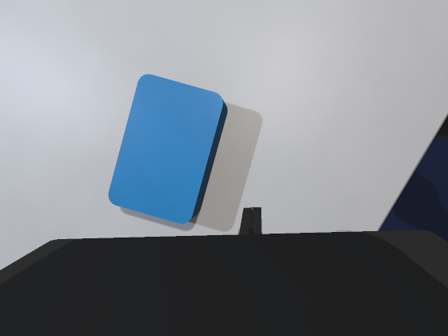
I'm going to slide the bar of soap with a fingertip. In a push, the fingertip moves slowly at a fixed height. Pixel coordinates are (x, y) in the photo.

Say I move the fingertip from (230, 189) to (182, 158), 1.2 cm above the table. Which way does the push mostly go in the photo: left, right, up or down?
left

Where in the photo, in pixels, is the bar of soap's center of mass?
(171, 150)

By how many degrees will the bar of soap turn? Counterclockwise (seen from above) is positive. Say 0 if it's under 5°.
0
